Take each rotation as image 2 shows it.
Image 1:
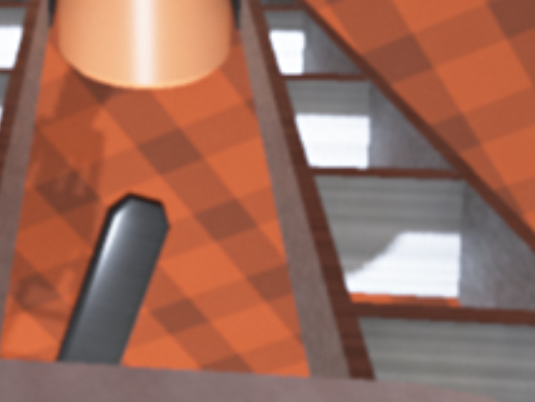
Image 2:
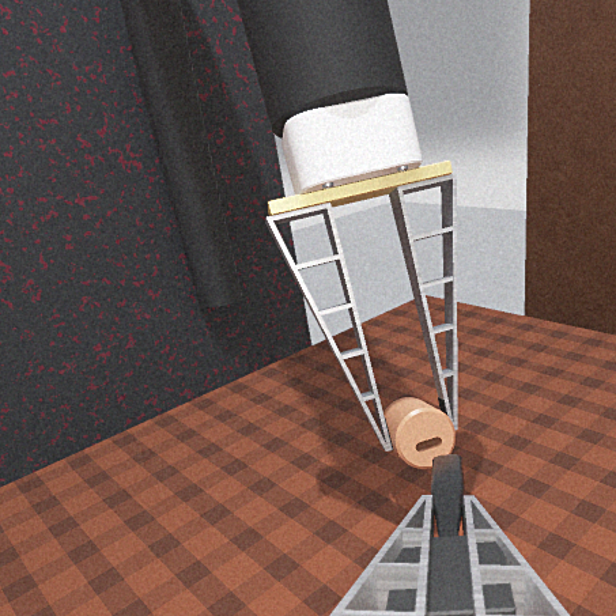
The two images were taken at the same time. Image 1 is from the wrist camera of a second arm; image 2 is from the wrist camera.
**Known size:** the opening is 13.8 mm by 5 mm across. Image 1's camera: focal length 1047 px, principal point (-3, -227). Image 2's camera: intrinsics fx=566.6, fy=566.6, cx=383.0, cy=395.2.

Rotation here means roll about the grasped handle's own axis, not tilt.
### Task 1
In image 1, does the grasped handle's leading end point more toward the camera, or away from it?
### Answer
toward
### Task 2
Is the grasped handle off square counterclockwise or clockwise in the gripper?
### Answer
counterclockwise
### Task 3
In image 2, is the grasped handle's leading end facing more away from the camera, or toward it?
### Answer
away
